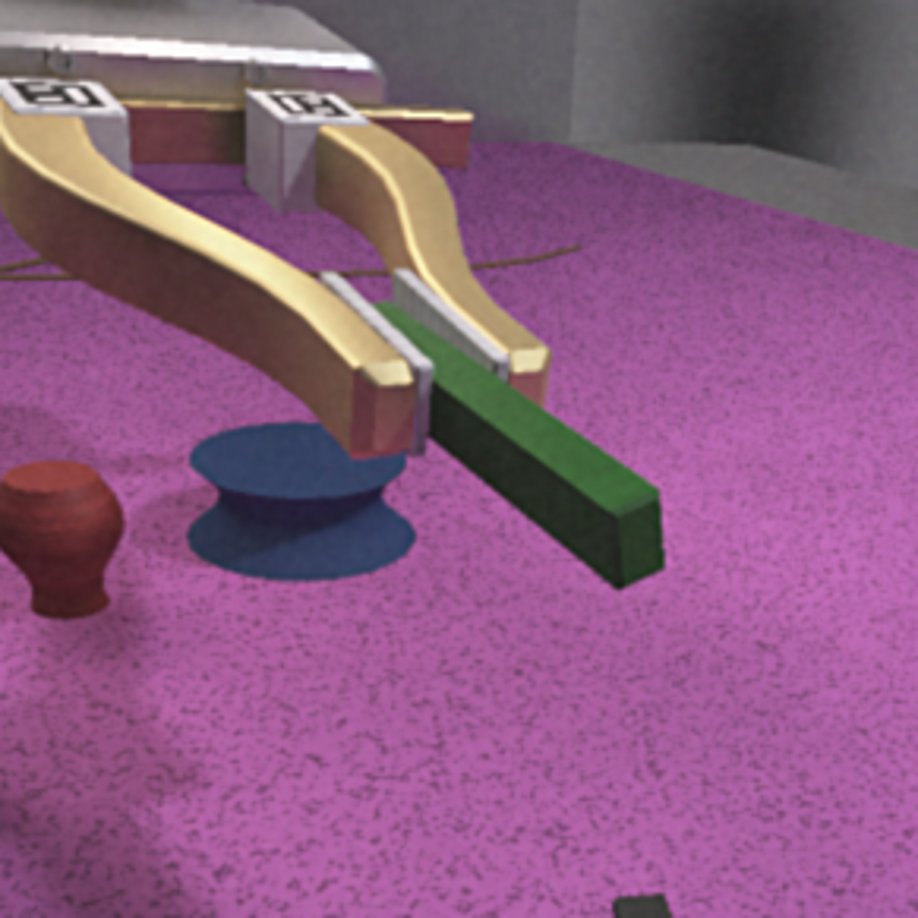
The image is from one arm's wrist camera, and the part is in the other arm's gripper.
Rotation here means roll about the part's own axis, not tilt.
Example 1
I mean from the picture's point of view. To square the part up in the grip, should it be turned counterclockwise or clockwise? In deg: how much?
clockwise, 14°
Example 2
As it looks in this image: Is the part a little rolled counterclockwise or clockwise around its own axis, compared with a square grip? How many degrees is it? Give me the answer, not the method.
counterclockwise, 14°
